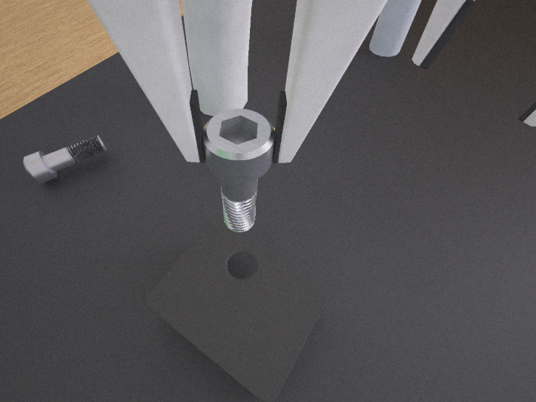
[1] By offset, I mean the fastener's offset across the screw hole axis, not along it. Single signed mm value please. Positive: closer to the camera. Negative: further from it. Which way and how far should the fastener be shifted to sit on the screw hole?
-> 14.1
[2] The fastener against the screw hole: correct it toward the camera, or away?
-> toward the camera
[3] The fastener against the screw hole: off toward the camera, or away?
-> away
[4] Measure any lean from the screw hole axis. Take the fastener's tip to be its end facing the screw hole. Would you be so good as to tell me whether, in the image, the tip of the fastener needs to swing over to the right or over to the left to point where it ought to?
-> It needs to swing 2.1° over to the right.
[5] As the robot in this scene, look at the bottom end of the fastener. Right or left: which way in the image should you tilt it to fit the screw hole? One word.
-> right
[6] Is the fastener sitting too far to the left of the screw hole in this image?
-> No
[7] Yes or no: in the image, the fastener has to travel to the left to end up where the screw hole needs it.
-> Yes
